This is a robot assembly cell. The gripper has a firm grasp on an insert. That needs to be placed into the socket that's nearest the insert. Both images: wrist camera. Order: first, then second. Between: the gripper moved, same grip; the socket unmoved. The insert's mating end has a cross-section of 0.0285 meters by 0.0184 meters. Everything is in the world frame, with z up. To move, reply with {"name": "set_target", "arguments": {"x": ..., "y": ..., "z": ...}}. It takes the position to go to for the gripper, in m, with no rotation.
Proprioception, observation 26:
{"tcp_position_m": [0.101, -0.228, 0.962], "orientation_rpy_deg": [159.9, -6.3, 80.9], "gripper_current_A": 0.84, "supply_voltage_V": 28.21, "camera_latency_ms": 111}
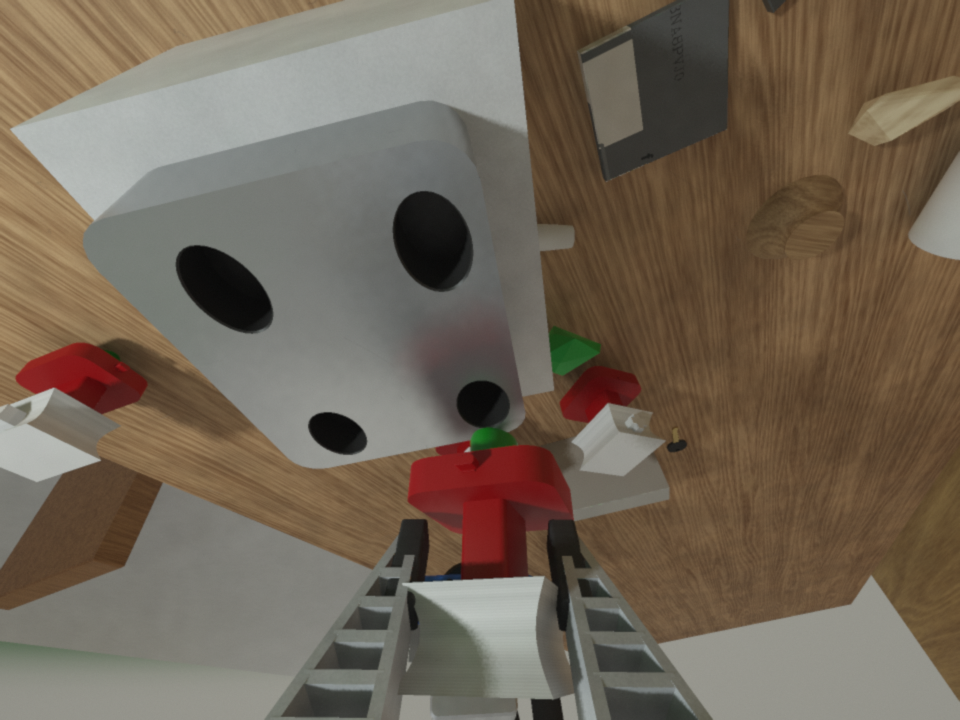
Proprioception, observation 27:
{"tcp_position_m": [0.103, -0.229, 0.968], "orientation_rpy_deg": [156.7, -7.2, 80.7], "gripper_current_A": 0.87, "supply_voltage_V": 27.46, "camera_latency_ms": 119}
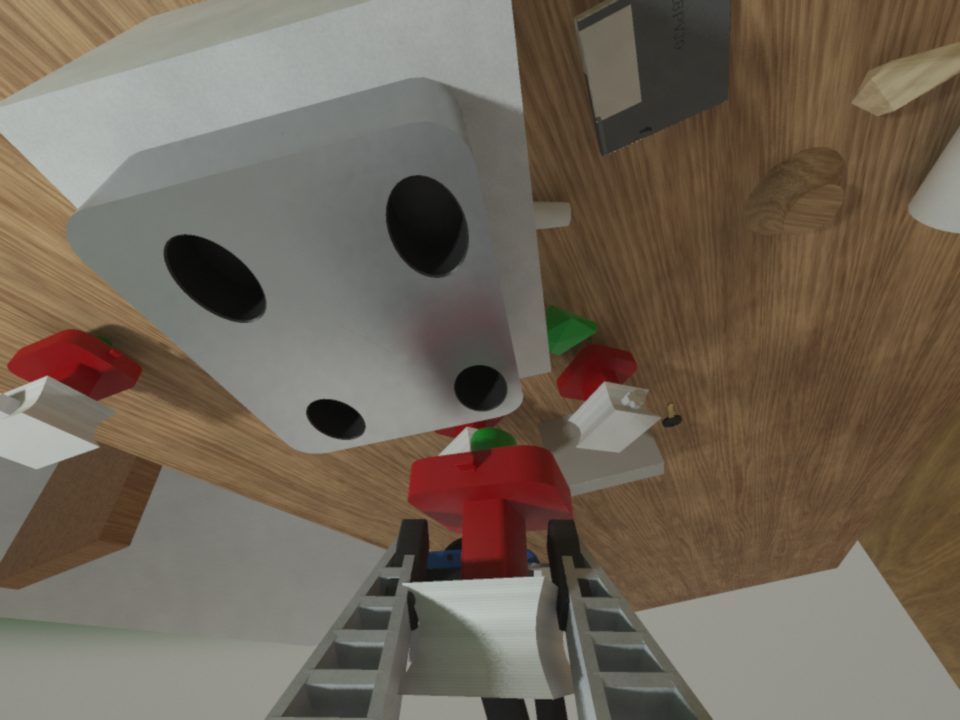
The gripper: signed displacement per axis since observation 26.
[0.002, -0.001, 0.006]
